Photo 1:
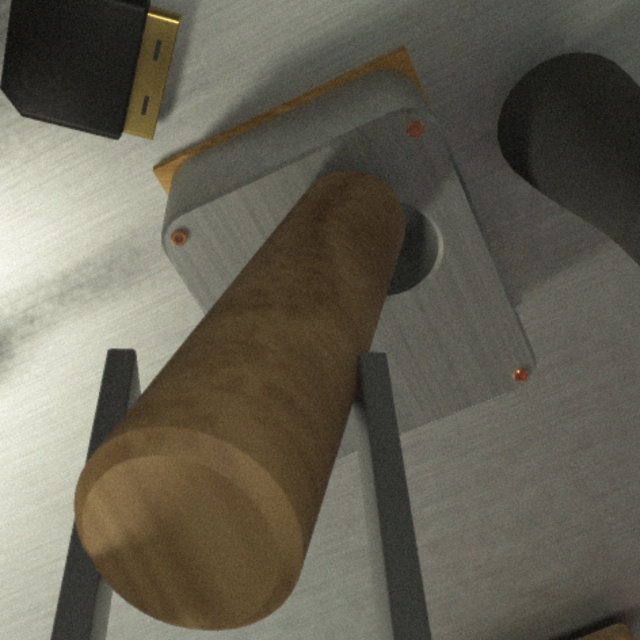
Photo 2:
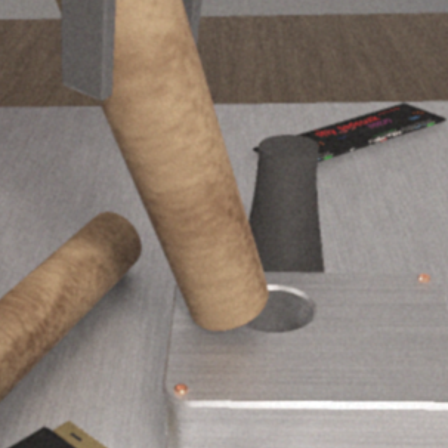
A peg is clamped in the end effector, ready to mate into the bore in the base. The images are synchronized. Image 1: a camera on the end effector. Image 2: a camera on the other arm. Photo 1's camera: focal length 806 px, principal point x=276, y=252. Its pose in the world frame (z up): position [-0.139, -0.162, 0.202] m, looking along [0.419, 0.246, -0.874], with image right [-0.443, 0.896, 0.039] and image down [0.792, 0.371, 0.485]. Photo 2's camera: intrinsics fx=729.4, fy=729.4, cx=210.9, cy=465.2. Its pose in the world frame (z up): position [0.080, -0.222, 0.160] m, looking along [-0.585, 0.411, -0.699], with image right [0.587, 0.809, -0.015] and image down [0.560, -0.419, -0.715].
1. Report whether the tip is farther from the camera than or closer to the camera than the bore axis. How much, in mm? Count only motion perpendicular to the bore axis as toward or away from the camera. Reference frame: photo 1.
closer, 12.7 mm

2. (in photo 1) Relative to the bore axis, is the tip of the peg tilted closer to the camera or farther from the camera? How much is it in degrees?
farther, 14°

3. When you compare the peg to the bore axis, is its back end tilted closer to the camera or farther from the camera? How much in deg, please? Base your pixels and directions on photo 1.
closer, 14°
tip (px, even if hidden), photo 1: x=351, y=221
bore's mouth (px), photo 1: x=386, y=253
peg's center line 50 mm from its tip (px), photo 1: x=305, y=306
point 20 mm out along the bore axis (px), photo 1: x=401, y=298
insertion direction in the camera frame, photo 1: [-0.04, -0.48, 0.87]
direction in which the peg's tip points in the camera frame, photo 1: [0.24, -0.32, 0.91]
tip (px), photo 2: x=230, y=305
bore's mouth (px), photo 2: x=273, y=308
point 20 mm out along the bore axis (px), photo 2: x=276, y=249
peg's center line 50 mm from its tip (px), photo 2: x=178, y=161
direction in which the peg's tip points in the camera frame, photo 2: [0.28, 0.55, 0.78]
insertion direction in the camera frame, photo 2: [0.02, 0.71, 0.70]
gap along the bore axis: 3.5 mm
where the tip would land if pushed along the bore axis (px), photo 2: x=230, y=314
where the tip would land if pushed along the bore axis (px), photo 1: x=349, y=215

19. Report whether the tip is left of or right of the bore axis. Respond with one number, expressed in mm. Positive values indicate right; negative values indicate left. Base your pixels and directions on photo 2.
-13.3

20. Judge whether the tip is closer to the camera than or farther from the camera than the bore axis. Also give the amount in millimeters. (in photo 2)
closer, 4.3 mm
